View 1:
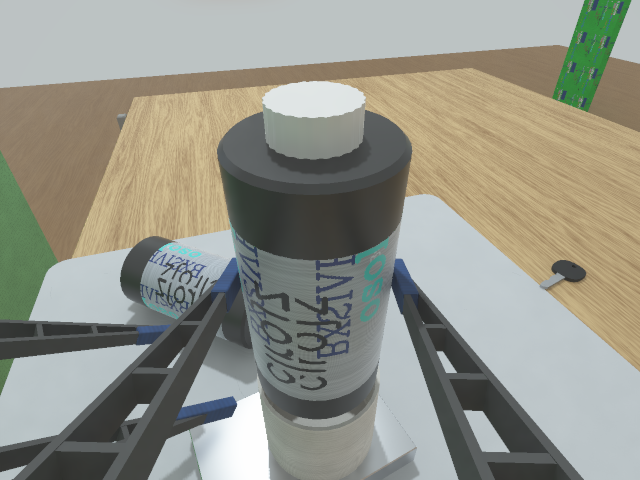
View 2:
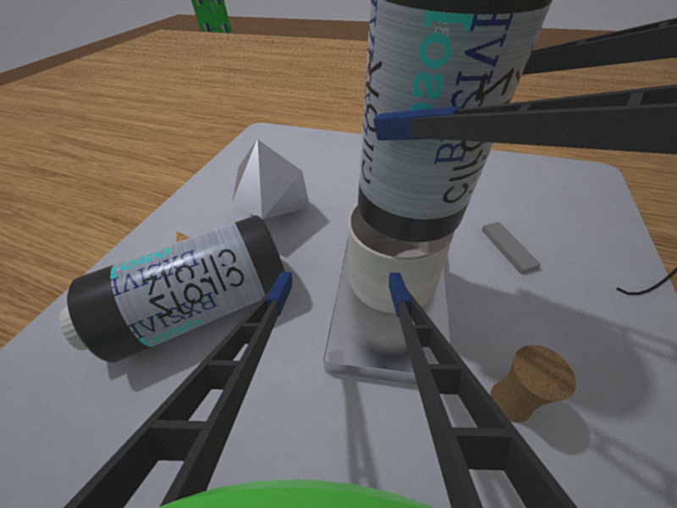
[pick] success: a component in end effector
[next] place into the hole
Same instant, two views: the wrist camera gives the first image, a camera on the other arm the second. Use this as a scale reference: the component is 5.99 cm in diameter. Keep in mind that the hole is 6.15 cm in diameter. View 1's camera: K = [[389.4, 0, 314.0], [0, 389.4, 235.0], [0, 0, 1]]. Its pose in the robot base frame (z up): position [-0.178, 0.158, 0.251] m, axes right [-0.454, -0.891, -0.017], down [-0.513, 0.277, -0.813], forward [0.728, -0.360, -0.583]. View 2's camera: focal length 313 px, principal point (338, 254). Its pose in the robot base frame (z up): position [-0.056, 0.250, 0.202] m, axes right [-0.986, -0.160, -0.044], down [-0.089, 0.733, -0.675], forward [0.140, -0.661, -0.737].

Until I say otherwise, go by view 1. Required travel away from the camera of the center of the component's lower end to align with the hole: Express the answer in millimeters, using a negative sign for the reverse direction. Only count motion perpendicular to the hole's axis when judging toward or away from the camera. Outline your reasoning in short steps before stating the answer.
View 1: bottom at (317, 362), hole at (318, 370)
View 2: bottom at (408, 207), hole at (400, 220)
Let g be the gap along the axis, d the offset away from view 1's camera, and s the offset to the right in view 1
s ≈ -0.6 mm
In view 1 it looks 3.9 mm out along the axis: 0.58 g + 0.82 d = 3.9
In view 2 it looks 3.9 mm across the axis (right is positive): -0.92 d + 0.39 s = 3.9
Solving: g = 13.1 mm, d = -4.5 mm
Answer: 4.5

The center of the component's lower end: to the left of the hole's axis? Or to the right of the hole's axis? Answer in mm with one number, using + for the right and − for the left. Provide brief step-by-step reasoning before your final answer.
Bottom at (317, 362), hole at (318, 370)
Gap along the axis ≈ 13.0 mm
Pushed straight in, it lands at (317, 377)
Its miss has a component of 1.1 px to the left
Scale that way ≈ 1.89 px/mm
Offset = 1.1 / 1.89 = 0.6 mm
Answer: -0.6

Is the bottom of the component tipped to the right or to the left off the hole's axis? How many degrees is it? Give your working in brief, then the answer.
Bottom at (317, 362)
50 mm back along its center line: (316, 294)
If it were straight, that would be at (315, 289)
The difference has a component of 0.5 px to the right
At about 2.34 px/mm, that's 0.5 / 2.34 = 0.2 mm
Its top leans asin(0.2 / 50) = 0° that way
Answer: 0°

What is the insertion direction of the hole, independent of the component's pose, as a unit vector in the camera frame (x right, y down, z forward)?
[0.02, 0.81, 0.58]

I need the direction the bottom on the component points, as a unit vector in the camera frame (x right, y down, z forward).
[0.01, 0.78, 0.63]

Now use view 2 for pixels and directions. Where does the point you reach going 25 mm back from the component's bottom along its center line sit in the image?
(417, 170)

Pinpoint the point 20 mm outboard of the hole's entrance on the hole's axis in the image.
(403, 194)

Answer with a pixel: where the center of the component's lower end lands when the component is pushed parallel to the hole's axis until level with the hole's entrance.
(406, 223)

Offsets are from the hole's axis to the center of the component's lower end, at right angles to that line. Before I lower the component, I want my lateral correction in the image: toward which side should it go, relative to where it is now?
The left.

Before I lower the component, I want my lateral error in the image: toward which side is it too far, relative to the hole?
The right.

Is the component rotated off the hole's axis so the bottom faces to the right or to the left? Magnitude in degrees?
Left, 3°

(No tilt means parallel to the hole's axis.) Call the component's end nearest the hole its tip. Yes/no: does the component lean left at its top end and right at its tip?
no
